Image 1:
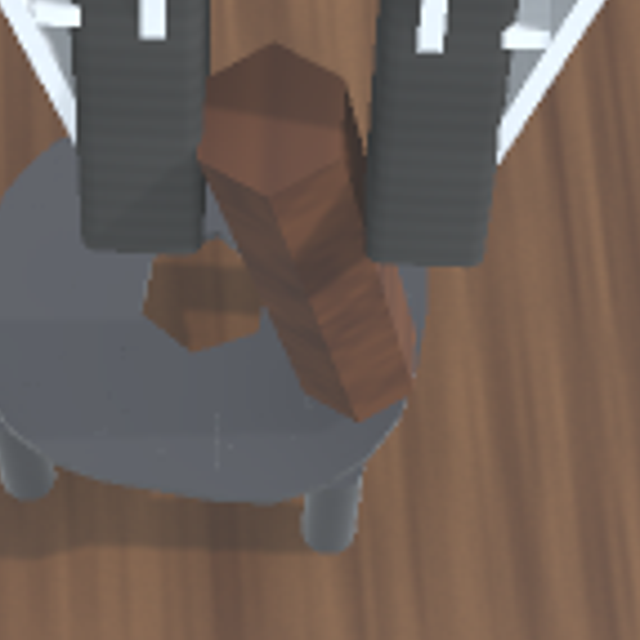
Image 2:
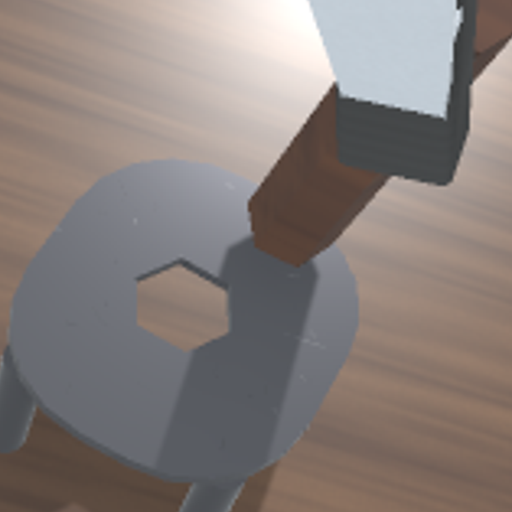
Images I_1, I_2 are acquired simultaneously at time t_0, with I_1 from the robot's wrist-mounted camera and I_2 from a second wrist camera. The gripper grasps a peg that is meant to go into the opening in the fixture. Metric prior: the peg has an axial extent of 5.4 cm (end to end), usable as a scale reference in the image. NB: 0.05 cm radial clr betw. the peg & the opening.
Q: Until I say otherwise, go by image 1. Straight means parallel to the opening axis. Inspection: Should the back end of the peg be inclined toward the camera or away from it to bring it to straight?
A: The back end should be inclined 6° away from the camera.
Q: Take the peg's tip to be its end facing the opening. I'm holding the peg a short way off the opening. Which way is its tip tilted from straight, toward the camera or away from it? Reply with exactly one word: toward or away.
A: away
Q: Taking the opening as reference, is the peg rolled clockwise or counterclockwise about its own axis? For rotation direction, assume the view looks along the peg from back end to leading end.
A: Counterclockwise
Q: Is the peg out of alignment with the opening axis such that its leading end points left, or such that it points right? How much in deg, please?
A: Right, 9 degrees
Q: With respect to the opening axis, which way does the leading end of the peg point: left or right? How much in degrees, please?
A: Right, 9 degrees
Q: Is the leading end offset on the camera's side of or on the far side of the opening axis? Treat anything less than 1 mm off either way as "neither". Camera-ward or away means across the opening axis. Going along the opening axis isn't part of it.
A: Camera's side
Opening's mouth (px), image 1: [205, 291]
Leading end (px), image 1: [359, 362]
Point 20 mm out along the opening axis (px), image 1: [202, 190]
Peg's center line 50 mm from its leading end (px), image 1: [279, 142]
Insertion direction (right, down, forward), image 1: [-0.06, 0.34, 0.94]
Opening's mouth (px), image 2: [184, 304]
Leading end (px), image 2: [290, 223]
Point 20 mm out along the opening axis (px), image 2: [225, 207]
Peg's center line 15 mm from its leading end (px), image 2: [331, 171]
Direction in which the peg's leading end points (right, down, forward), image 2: [-0.40, 0.35, 0.85]
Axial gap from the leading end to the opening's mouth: 3.1 mm
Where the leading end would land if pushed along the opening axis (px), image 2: [283, 237]
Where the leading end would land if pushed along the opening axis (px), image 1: [358, 376]
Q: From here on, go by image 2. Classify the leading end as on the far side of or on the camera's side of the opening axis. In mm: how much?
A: Far side, 14.0 mm
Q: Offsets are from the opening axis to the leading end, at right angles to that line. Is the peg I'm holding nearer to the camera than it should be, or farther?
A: It's farther than it should be.
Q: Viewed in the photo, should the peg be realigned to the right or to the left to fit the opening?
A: Left
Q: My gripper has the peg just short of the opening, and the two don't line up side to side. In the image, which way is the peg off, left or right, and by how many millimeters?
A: Right, 7.1 mm
